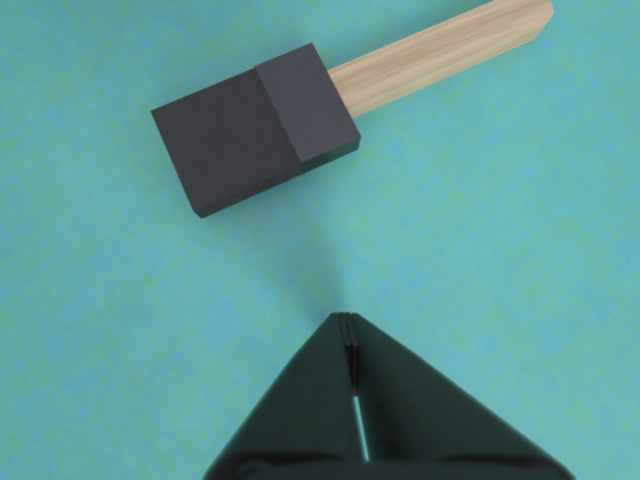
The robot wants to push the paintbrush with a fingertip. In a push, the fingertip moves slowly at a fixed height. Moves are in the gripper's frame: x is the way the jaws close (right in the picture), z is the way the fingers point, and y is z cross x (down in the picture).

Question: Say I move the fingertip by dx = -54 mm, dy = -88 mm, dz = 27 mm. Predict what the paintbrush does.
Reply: It slides, and turns clockwise by about 30° (seen from above).

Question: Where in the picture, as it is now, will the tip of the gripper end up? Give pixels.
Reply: [214, 103]

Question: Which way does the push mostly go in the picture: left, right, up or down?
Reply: up
